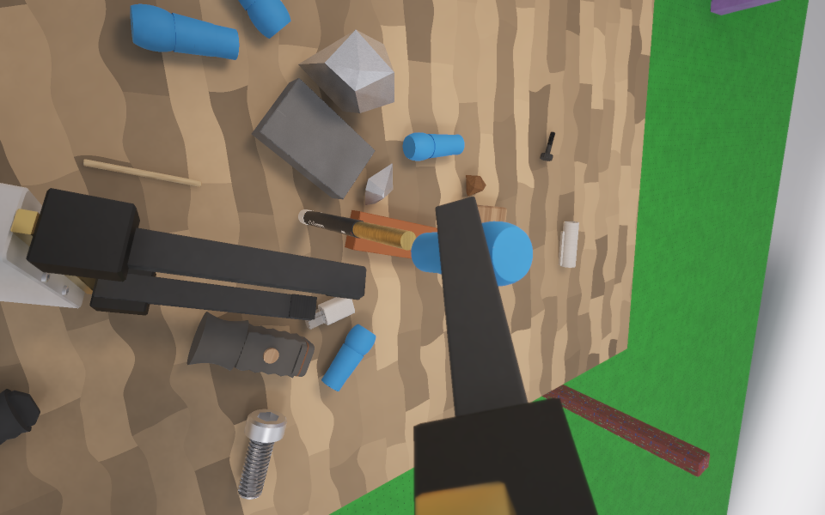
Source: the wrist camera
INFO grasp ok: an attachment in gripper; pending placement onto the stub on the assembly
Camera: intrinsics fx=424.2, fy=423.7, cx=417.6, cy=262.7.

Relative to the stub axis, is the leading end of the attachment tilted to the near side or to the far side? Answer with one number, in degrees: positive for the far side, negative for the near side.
+7
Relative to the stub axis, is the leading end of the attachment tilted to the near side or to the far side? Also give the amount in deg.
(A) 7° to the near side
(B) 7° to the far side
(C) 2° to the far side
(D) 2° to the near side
B
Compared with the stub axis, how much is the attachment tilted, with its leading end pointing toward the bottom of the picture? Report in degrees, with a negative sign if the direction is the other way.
+7
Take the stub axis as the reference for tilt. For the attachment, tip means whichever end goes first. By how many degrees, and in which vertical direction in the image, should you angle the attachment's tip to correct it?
7° up
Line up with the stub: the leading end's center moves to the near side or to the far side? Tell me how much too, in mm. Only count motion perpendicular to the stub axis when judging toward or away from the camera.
6 mm to the far side
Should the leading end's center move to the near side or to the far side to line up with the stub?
far side
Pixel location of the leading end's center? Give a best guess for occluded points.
(427, 252)
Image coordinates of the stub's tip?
(408, 240)
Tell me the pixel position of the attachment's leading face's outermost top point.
(431, 233)
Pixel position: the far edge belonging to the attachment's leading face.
(443, 255)
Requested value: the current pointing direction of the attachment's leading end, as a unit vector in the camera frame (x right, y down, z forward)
[-0.51, -0.03, 0.86]
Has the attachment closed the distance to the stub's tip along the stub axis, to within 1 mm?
no
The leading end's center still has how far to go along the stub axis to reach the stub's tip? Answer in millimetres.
27 mm
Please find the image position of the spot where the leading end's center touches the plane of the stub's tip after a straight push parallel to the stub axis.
(397, 244)
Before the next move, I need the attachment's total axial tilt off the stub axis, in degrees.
10
